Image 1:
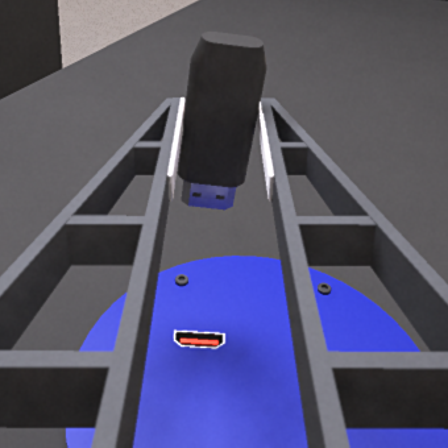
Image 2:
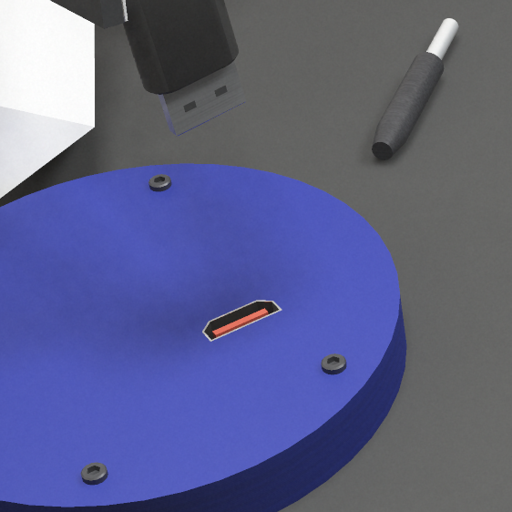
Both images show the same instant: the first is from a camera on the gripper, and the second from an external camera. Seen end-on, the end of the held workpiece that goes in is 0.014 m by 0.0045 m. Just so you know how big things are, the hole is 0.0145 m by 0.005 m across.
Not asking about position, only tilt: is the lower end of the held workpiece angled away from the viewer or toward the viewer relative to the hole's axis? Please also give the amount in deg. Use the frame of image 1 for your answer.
away, 4 deg
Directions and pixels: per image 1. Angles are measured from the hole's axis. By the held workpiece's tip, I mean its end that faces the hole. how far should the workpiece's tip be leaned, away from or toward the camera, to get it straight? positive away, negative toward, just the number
-4°
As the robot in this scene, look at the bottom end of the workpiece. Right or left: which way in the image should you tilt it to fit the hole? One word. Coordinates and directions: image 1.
right
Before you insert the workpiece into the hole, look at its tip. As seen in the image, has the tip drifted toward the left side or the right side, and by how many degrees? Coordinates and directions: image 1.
The left side, 5 degrees
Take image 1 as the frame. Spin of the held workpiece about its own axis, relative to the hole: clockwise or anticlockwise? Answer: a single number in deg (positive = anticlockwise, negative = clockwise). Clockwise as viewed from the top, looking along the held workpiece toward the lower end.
1
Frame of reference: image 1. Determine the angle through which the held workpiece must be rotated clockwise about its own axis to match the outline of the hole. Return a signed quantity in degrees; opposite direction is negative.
1
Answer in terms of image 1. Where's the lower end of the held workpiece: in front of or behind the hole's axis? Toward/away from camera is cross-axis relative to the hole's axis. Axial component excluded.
behind
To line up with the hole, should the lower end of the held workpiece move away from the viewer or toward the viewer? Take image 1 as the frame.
toward
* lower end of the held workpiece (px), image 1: (206, 203)
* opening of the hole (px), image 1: (199, 339)
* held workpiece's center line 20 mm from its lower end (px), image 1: (216, 141)
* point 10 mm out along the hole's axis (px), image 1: (200, 314)
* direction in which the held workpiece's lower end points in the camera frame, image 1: [-0.13, 0.86, 0.49]
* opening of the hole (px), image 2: (239, 318)
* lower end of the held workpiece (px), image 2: (206, 115)
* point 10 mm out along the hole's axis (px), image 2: (231, 276)
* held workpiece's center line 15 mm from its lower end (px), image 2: (182, 40)
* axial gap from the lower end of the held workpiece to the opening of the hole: 47.2 mm
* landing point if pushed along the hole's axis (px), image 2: (246, 326)
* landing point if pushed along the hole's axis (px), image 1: (200, 331)
